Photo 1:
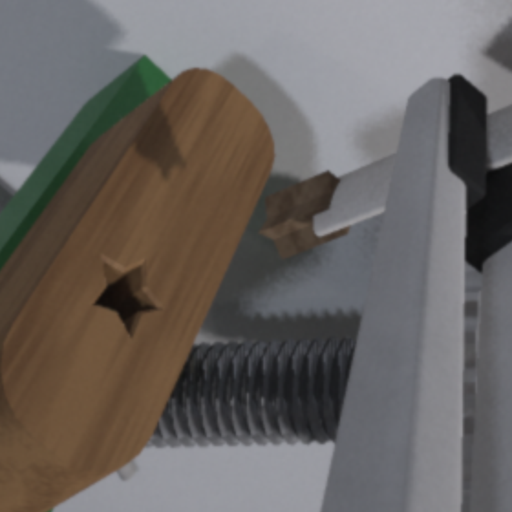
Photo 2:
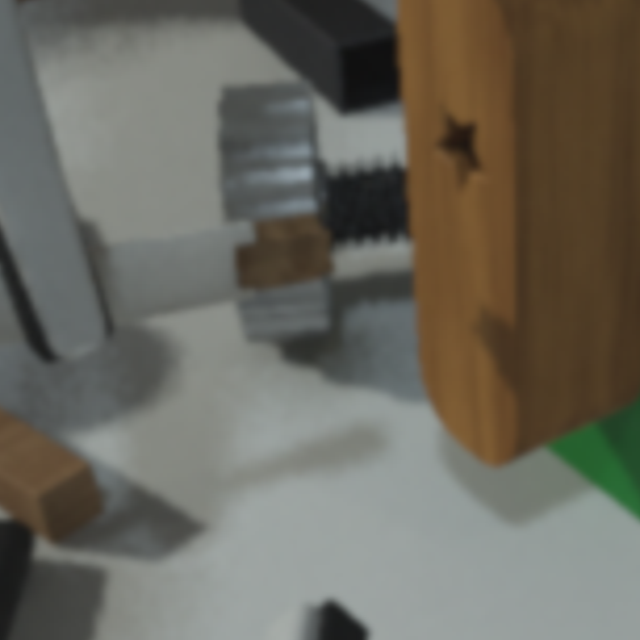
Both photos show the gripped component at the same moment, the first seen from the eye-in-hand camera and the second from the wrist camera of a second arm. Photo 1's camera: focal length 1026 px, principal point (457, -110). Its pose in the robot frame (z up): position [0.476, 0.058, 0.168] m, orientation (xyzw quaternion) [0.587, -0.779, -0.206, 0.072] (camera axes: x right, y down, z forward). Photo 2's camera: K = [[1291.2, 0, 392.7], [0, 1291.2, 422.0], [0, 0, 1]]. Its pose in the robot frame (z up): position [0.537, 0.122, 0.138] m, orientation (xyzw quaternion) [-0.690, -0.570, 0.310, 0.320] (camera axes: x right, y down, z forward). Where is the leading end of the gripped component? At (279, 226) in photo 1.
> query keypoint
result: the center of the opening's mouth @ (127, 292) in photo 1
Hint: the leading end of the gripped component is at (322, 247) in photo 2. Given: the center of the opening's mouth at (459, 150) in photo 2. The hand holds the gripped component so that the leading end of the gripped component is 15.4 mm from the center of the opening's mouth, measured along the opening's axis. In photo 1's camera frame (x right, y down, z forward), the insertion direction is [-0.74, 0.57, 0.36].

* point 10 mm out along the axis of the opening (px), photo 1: (172, 261)
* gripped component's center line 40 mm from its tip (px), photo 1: (494, 139)
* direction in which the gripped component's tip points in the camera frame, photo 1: [-0.79, 0.43, 0.44]
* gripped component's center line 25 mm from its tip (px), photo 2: (140, 280)
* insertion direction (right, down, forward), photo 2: [0.83, -0.37, 0.41]
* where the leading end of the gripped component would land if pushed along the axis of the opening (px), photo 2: (417, 211)
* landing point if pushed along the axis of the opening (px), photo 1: (212, 271)

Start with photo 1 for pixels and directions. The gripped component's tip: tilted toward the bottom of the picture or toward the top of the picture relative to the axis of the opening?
up

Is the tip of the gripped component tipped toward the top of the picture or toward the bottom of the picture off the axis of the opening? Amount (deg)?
up, 9°

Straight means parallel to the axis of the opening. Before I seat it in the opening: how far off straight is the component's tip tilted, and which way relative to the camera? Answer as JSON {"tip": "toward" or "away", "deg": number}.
{"tip": "away", "deg": 4}

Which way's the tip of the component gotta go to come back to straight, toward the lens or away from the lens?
Toward

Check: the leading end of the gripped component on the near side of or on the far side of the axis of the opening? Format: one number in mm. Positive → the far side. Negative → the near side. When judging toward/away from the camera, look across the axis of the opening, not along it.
16.0

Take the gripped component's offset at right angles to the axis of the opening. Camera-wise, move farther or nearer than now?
Nearer

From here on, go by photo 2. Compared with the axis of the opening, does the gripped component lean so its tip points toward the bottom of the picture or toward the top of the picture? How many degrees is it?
down, 9°
